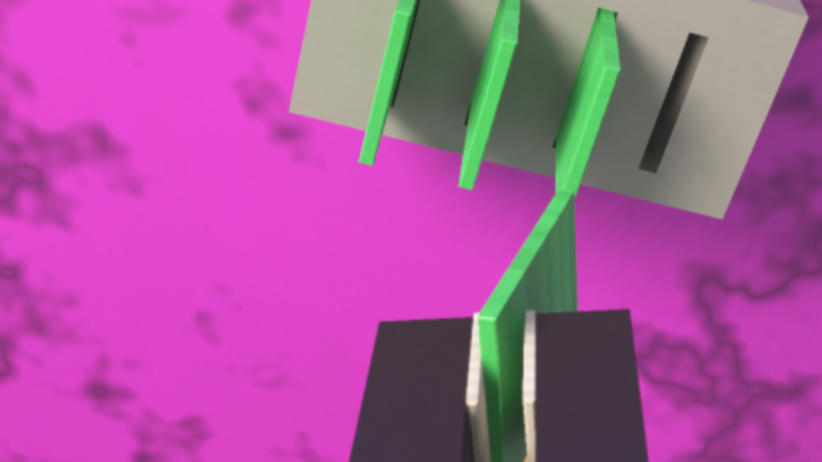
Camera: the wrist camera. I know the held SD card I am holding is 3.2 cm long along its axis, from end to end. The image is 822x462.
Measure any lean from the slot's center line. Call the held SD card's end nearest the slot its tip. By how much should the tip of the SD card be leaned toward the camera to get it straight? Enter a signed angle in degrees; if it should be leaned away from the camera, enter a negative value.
7°
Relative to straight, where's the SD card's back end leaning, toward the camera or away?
It's leaning toward the camera.
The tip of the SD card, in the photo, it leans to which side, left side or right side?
right
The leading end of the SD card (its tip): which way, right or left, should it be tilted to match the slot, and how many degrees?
Left, 16°
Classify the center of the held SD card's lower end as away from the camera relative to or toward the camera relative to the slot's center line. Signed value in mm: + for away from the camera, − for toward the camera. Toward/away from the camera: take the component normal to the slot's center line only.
7.5
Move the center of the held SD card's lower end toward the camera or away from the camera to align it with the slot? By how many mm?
toward, 7.5 mm
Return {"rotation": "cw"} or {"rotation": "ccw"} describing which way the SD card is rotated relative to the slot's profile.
{"rotation": "ccw"}
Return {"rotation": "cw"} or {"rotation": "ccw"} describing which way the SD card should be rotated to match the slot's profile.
{"rotation": "cw"}
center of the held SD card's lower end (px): [569, 268]
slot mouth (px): [672, 105]
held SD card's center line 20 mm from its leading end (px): [525, 350]
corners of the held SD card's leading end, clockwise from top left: [559, 188], [574, 189], [579, 343], [565, 341]
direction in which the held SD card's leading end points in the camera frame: [0.26, -0.38, 0.89]
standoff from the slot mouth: 30.2 mm
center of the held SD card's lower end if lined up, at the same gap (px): [692, 209]
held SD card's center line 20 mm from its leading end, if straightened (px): [571, 365]
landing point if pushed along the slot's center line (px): [567, 157]
